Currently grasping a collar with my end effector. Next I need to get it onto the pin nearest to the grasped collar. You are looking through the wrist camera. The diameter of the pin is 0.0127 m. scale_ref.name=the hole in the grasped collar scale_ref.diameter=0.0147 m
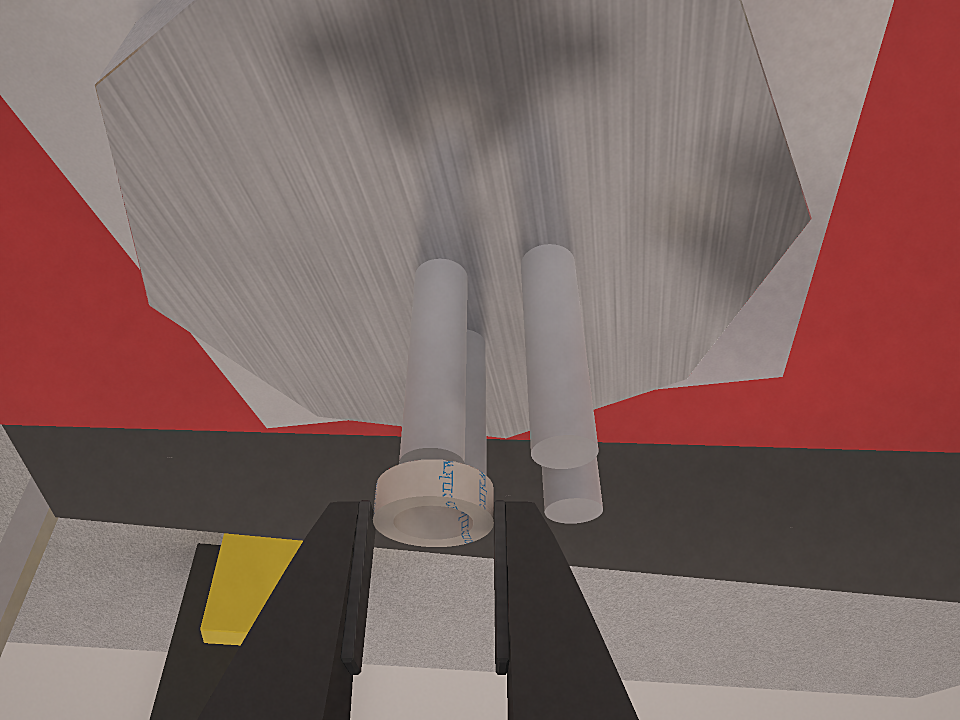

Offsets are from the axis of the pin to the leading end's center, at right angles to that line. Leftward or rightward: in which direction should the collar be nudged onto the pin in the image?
Leftward

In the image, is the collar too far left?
No
